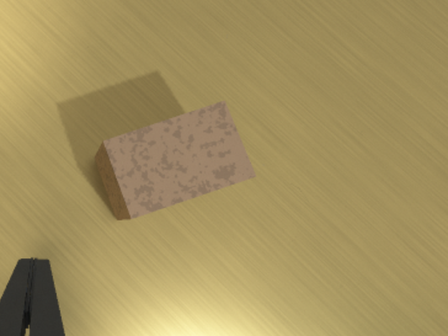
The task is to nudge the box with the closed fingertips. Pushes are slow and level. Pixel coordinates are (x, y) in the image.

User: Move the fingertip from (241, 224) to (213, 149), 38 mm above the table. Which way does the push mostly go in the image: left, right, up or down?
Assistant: up

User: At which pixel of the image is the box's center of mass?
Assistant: (165, 165)

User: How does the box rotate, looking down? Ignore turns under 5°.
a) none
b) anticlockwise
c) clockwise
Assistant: b
